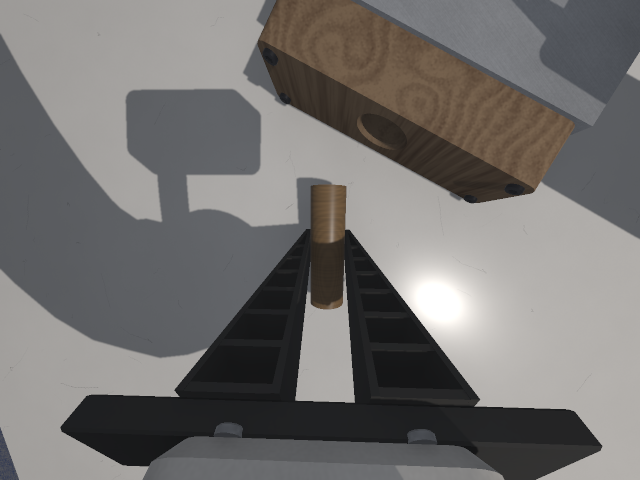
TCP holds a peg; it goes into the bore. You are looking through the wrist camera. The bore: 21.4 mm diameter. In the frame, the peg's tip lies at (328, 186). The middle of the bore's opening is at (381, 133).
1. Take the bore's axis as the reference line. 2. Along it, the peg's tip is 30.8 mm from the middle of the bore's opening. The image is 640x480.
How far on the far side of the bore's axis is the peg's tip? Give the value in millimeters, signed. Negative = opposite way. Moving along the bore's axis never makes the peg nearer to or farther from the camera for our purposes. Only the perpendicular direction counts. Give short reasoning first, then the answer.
Leading end at (328, 186), bore at (381, 133)
Gap along the axis ≈ 30.8 mm
Pushed straight in, it lands at (359, 128)
Its miss has a component of 6.5 px away from the camera
Scale that way ≈ 1.05 px/mm
Offset = 6.5 / 1.05 = 6.2 mm
=> 6.2
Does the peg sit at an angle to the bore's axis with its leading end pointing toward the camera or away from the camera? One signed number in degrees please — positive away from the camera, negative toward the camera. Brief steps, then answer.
If it were straight, the peg would be seen about 81° from end-on
It's seen about 85° from end-on
Its back end leans 85 - 81 = 4° away from the camera, so its leading end points toward the camera
=> -4
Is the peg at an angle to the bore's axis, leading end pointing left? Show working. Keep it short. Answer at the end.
Leading end at (328, 186)
50 mm back along its center line: (327, 283)
If it were straight, that would be at (282, 274)
The difference has a component of 43.9 px right
At about 1.9 px/mm, that's 43.9 / 1.9 = 23.1 mm
Its back end leans asin(23.1 / 50) = 28° that way, so its leading end points left
=> Yes
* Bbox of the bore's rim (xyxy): [360, 116, 403, 147]
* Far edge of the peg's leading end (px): (328, 187)
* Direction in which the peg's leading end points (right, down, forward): [0.01, -0.98, -0.19]
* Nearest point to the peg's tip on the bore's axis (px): (348, 194)
